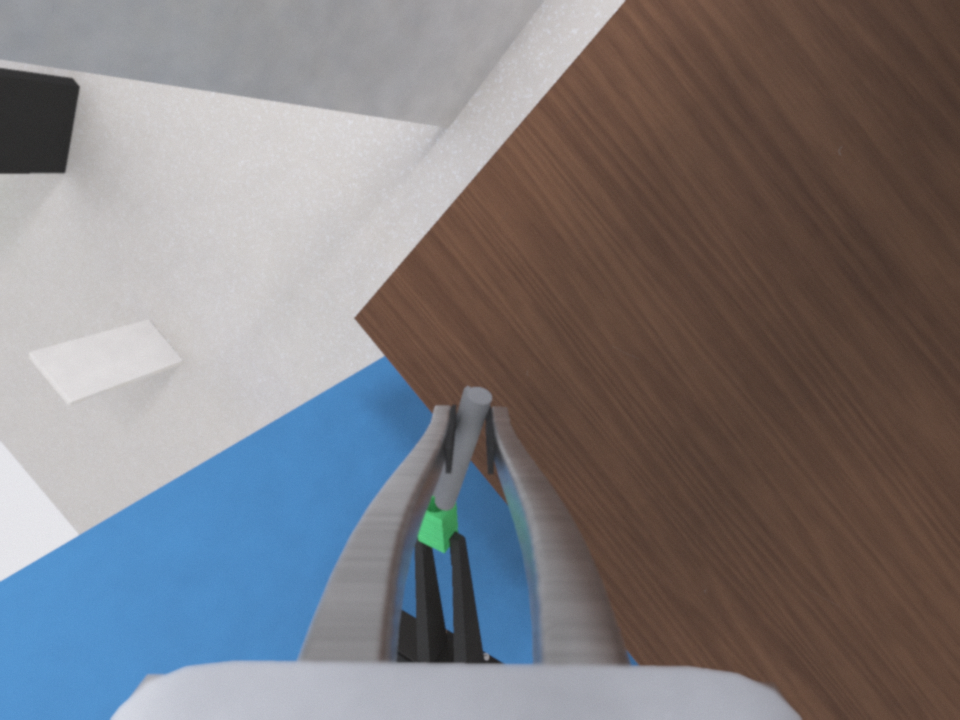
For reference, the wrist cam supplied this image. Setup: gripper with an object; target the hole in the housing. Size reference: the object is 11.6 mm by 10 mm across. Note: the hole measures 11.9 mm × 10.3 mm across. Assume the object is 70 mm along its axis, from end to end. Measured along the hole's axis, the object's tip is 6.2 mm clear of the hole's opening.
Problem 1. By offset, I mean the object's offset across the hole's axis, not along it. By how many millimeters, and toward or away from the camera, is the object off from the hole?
5 mm toward the camera.

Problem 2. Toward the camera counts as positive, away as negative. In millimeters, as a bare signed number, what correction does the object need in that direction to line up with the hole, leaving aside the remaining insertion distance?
-5

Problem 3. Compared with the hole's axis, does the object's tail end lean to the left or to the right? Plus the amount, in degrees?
14° right

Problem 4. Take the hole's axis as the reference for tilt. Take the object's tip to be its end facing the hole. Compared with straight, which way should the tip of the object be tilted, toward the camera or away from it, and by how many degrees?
Toward the camera, 11°
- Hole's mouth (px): [435, 504]
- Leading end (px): [445, 501]
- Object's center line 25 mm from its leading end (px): [455, 468]
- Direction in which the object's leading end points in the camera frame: [-0.24, 0.78, 0.58]
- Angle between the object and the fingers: 69°
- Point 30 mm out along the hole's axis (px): [431, 457]
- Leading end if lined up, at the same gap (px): [434, 495]
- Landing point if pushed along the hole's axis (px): [445, 510]
